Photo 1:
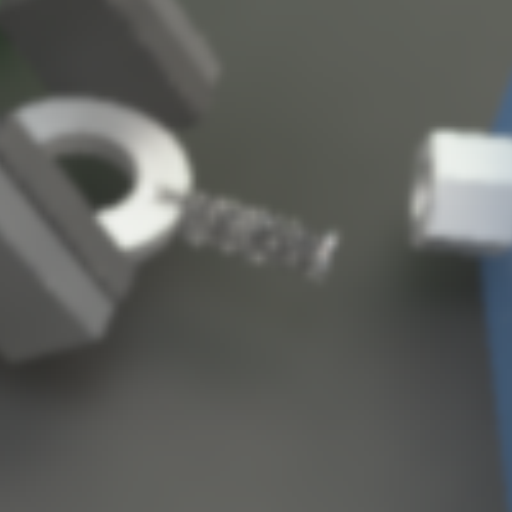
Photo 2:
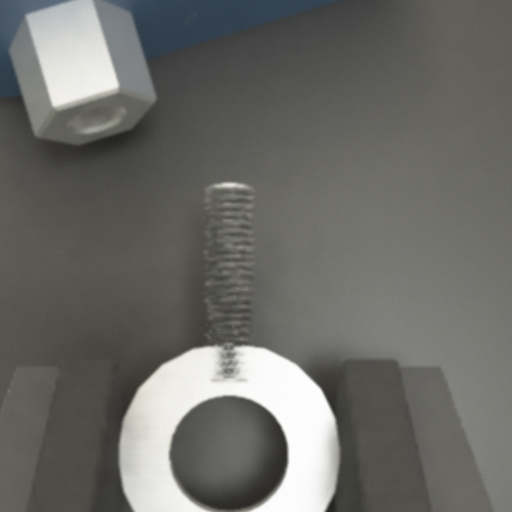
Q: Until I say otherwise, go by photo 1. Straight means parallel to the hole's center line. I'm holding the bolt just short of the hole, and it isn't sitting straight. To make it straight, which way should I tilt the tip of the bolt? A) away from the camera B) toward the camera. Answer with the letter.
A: A
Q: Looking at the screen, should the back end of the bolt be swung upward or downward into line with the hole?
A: downward
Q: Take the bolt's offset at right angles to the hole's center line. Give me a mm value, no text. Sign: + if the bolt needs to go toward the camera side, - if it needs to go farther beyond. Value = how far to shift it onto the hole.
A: -8.5
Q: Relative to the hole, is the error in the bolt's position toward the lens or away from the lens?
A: Toward the lens
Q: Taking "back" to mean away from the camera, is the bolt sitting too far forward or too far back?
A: too far forward
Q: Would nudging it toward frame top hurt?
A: No
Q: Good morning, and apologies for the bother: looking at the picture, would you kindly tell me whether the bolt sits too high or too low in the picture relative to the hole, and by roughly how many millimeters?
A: Too low, by 9.1 mm
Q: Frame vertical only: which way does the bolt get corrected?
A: Toward the top
